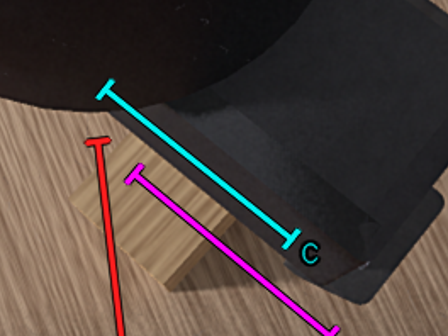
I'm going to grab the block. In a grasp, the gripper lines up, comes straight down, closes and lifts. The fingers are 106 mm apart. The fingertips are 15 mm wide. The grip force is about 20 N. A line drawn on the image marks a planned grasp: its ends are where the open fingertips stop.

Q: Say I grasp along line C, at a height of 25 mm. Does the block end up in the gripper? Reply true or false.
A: true
